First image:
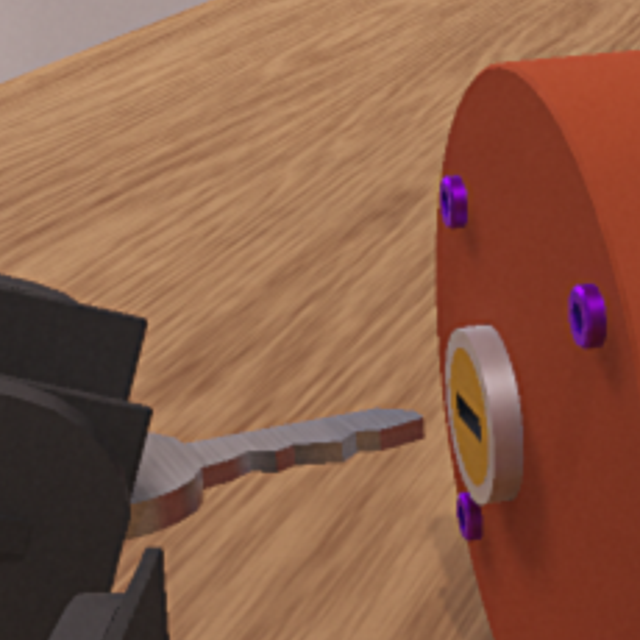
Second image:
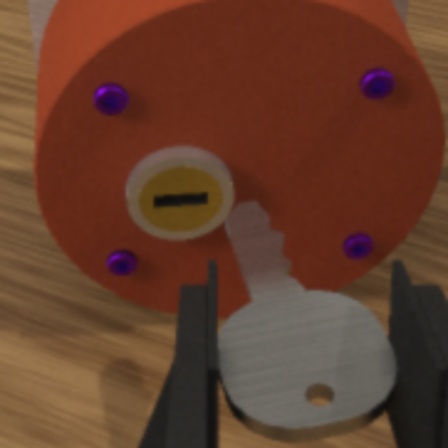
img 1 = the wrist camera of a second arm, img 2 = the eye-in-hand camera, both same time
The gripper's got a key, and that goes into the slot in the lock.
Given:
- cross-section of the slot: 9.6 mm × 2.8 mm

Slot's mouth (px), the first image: (469, 416)
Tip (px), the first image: (419, 424)
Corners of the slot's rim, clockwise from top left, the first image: (456, 390), (480, 418), (482, 444), (457, 414)
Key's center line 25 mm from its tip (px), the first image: (173, 470)
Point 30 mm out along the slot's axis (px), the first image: (187, 456)
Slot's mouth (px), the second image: (180, 199)
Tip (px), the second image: (247, 206)
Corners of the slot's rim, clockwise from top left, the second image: (153, 195), (208, 191), (208, 204), (154, 207)
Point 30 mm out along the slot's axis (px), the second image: (196, 322)
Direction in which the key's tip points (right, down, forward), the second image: [-0.21, -0.61, 0.76]
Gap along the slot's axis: 0.8 cm
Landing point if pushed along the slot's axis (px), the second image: (241, 178)
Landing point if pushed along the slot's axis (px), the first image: (495, 413)

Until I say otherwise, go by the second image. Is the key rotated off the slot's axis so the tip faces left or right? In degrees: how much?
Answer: Left, 5.8 deg

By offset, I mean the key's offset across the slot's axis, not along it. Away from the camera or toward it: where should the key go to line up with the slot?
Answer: Away from it

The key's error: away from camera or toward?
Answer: Toward the camera.

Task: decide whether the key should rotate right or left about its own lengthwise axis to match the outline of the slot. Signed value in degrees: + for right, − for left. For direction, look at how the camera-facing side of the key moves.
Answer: 3.7

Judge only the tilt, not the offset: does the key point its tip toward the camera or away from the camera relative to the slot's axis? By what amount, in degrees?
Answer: Toward, 1.2 deg
